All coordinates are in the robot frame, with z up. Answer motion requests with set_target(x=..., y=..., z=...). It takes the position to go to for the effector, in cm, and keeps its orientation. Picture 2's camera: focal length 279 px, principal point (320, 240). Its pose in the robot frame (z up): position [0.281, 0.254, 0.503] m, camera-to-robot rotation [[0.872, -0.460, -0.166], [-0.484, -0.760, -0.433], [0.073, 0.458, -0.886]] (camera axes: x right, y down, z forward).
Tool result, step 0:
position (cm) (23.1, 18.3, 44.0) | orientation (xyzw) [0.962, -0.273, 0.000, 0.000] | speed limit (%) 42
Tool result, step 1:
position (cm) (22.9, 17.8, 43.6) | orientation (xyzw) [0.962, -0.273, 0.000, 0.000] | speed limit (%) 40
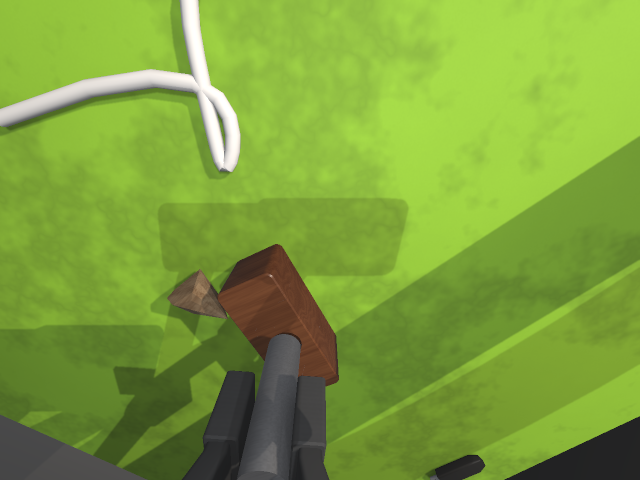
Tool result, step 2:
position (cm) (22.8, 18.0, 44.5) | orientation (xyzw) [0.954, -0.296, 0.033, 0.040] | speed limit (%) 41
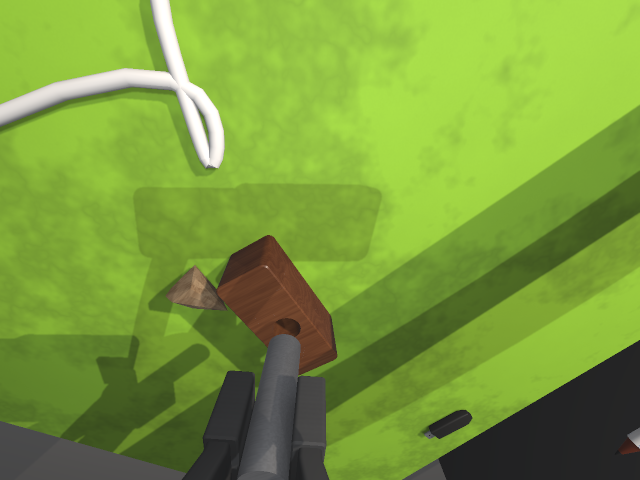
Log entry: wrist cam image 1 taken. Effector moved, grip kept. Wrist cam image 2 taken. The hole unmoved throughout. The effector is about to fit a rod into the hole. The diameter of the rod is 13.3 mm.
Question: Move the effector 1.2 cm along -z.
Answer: set_target(x=22.8, y=18.0, z=43.3)

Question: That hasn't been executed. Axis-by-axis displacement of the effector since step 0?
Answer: (-0.3, -0.3, 0.5)
